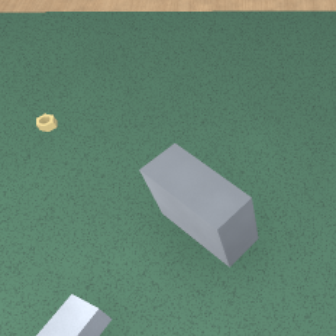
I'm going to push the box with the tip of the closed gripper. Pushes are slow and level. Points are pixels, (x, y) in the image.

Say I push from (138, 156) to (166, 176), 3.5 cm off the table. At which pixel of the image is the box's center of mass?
(202, 206)

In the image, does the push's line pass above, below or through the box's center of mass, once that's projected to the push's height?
Through it

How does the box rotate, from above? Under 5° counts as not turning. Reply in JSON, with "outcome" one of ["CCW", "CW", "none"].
{"outcome": "none"}
